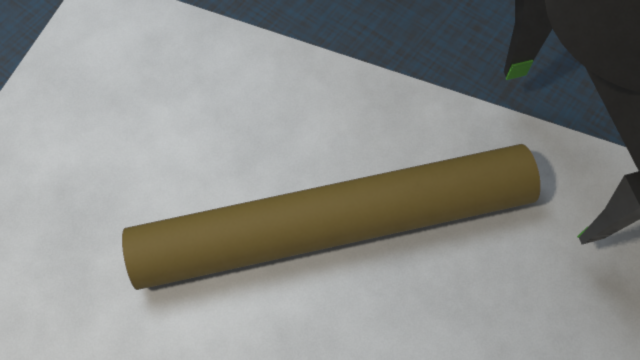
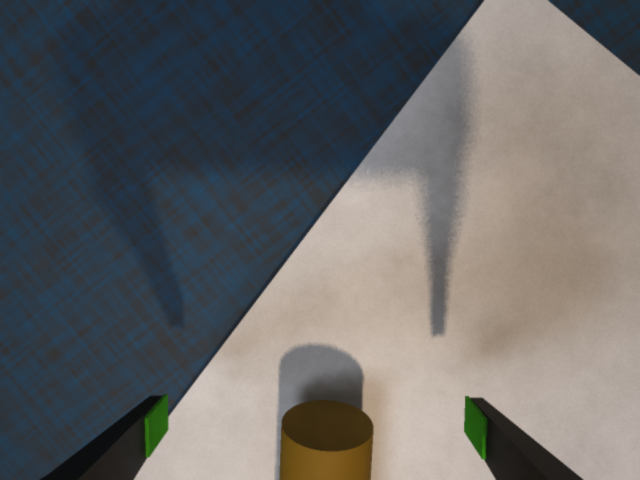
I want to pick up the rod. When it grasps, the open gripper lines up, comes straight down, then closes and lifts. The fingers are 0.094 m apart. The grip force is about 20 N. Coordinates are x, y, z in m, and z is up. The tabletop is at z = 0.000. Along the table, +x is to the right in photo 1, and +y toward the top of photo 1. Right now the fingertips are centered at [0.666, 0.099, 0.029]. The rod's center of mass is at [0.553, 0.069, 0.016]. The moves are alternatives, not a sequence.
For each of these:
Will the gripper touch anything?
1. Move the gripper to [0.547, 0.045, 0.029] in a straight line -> No
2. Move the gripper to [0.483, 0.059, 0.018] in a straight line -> No
